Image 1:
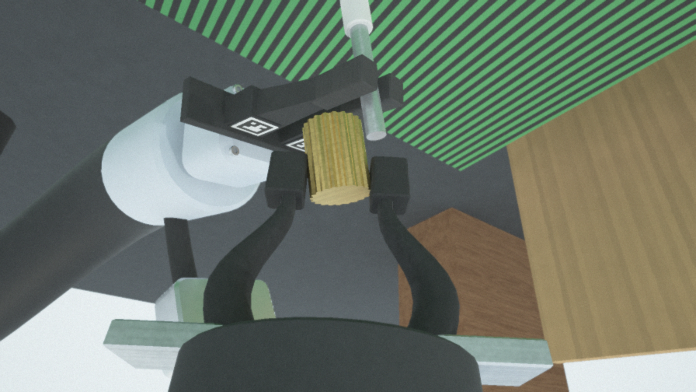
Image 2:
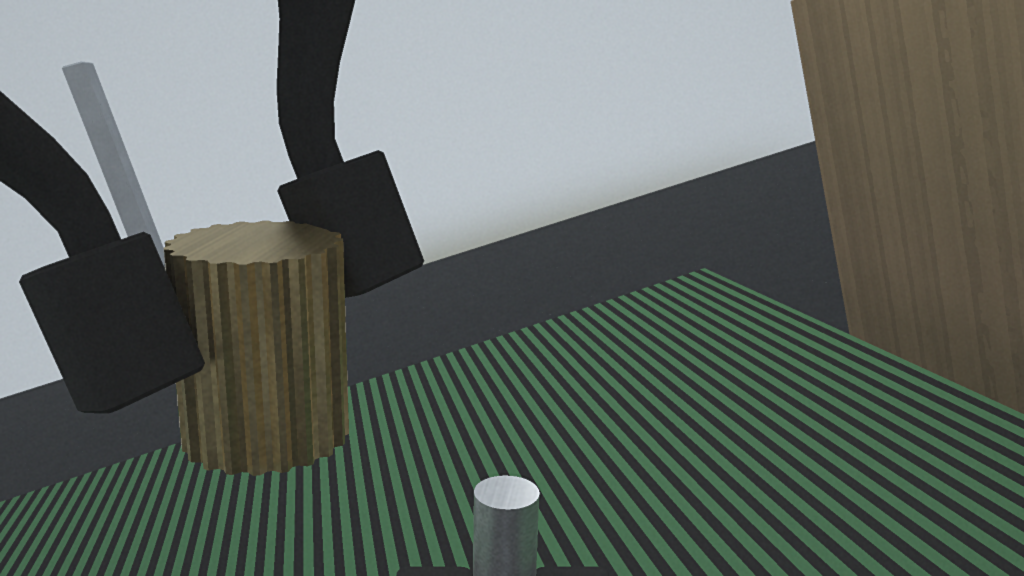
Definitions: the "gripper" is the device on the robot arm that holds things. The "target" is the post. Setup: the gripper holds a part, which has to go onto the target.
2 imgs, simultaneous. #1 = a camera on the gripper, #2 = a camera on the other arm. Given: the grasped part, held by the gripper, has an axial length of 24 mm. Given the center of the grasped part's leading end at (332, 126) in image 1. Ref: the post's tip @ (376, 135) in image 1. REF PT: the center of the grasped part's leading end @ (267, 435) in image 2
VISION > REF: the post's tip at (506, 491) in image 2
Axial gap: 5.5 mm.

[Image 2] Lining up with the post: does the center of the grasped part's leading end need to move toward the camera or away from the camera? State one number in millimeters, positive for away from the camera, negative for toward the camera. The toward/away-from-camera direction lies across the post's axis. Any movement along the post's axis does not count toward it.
-6

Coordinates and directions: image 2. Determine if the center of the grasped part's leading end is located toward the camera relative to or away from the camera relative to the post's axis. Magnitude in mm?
Away, 6 mm

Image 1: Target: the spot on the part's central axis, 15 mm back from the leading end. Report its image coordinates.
(337, 169)

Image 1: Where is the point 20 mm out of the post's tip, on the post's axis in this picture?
(384, 185)

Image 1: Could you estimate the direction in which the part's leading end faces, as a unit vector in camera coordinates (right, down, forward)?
[-0.12, -0.95, 0.29]

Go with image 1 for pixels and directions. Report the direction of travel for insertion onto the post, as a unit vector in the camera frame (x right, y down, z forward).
[-0.12, -0.95, 0.29]

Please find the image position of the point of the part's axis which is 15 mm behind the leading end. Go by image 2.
(259, 315)

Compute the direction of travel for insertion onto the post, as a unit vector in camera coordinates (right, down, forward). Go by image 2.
[-0.02, 0.96, 0.30]

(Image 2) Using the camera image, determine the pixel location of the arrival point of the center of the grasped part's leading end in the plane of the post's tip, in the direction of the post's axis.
(269, 477)

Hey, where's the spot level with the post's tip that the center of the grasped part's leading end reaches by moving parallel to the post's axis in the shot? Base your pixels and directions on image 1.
(330, 111)
